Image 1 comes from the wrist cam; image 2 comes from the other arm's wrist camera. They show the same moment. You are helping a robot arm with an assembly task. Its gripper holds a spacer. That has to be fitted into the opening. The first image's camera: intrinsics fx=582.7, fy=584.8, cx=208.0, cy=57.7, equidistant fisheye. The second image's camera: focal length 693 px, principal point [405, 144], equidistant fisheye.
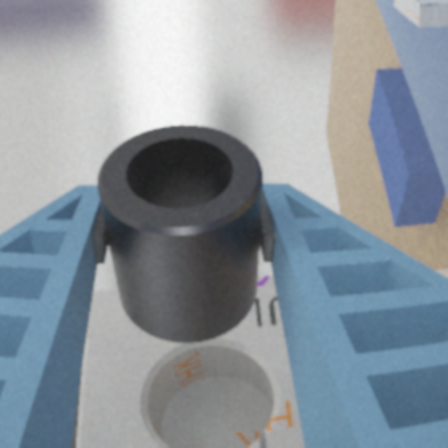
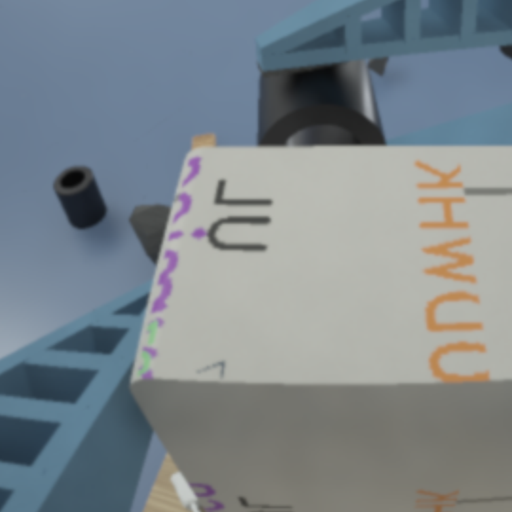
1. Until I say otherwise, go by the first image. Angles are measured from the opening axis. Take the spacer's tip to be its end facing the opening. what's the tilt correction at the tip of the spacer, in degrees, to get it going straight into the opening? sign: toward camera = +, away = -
-5.5°
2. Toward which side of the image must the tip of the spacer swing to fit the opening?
Right
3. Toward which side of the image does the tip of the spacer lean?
Left
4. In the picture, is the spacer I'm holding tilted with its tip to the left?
Yes
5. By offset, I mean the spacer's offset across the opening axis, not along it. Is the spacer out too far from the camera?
Yes
